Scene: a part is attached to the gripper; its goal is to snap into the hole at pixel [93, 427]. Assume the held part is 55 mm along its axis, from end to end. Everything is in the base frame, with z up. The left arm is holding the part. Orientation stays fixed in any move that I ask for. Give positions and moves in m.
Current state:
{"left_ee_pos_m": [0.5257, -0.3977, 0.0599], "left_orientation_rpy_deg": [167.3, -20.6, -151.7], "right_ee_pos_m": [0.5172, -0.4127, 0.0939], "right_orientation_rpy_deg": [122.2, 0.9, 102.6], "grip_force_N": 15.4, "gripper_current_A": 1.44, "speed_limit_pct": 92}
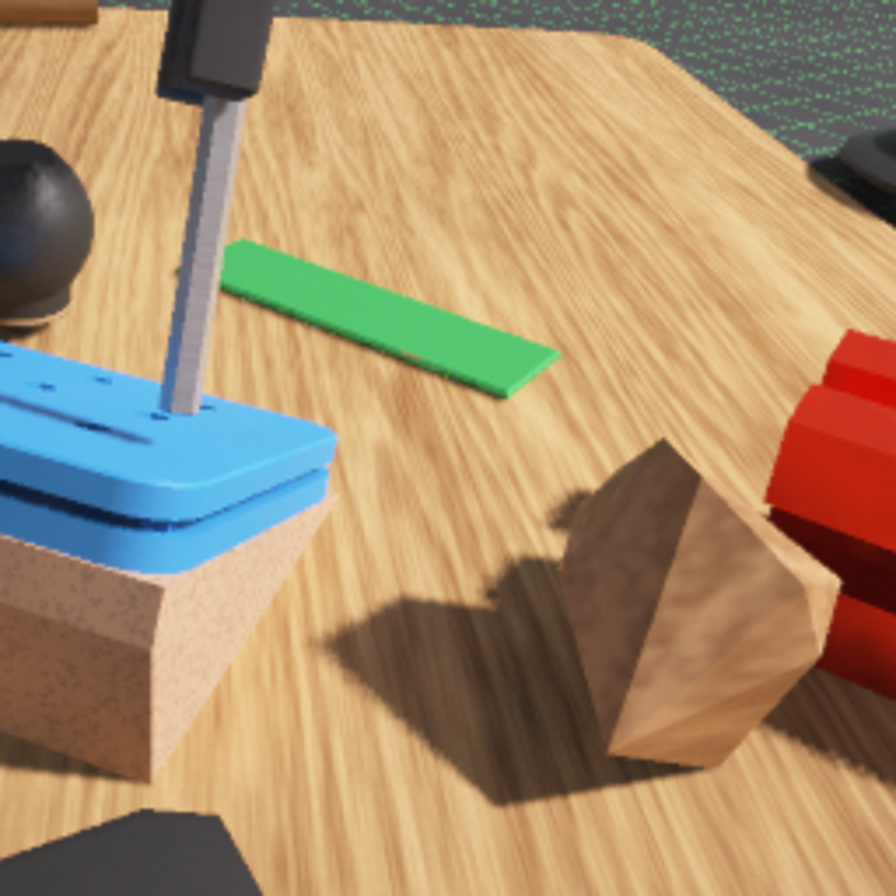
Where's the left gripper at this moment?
[0.5257, -0.3977, 0.0599]
